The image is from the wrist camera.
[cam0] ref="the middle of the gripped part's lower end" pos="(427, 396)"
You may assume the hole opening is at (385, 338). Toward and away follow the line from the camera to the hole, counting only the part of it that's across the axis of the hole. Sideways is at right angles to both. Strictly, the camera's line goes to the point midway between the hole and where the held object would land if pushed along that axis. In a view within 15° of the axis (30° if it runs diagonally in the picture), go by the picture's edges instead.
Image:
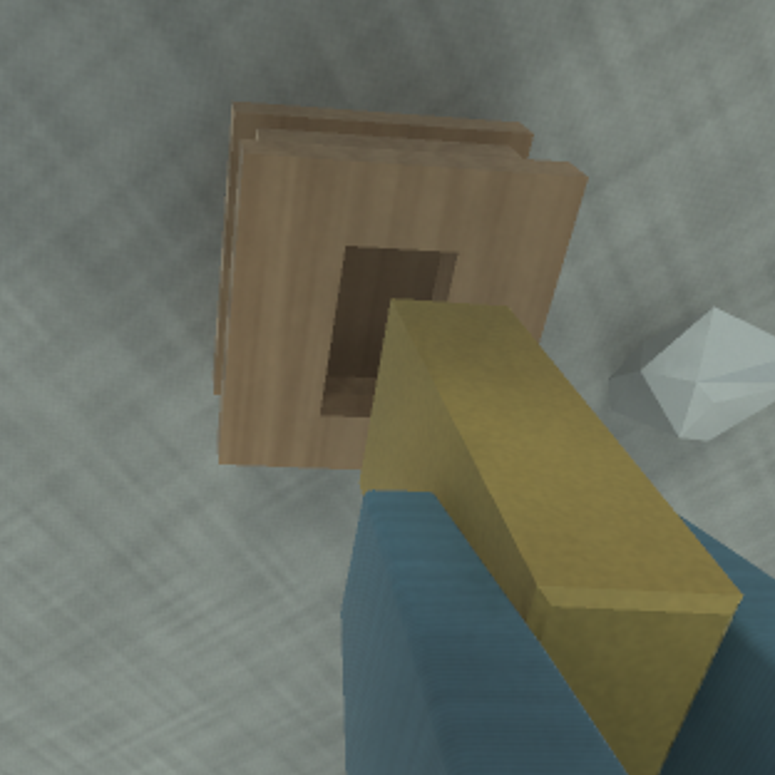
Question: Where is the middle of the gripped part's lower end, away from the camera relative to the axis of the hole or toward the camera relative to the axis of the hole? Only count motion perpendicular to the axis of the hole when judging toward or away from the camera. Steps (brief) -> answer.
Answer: Leading end at (427, 396), hole at (385, 338)
Gap along the axis ≈ 26.1 mm
Pushed straight in, it lands at (389, 312)
Its miss has a component of 21.7 px toward the camera
Scale that way ≈ 6.06 px/mm
Offset = 21.7 / 6.06 = 3.6 mm
So: Toward
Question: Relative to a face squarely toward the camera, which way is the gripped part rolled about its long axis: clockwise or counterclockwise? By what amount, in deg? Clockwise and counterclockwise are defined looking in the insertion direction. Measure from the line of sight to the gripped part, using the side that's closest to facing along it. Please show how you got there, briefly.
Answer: Across its leading end, its midline runs from (380, 393) to (475, 399)
Square to the camera, that would run from (383, 418) to (472, 374)
So it's rolled about 34° clockwise
So: Clockwise, 34°
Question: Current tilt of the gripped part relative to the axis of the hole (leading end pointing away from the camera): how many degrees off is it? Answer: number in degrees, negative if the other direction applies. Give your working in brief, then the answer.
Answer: Leading end at (427, 396)
50 mm back along its center line: (554, 659)
If it were straight, that would be at (561, 688)
The difference has a component of 28.1 px toward the camera
At about 8.32 px/mm, that's 28.1 / 8.32 = 3.4 mm
Its rear end leans asin(3.4 / 50) = 4° that way, so its leading end points away from the camera
So: 4
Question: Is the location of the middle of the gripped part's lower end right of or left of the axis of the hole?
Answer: Right
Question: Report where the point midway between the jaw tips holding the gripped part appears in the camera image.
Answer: (493, 556)
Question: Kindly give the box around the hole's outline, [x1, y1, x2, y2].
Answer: [319, 245, 458, 420]
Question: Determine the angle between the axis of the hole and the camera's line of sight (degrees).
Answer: 27°
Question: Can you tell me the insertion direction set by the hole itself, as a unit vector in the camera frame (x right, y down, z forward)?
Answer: [-0.05, -0.60, 0.80]
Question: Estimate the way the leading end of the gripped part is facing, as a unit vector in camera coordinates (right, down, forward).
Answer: [-0.02, -0.55, 0.84]
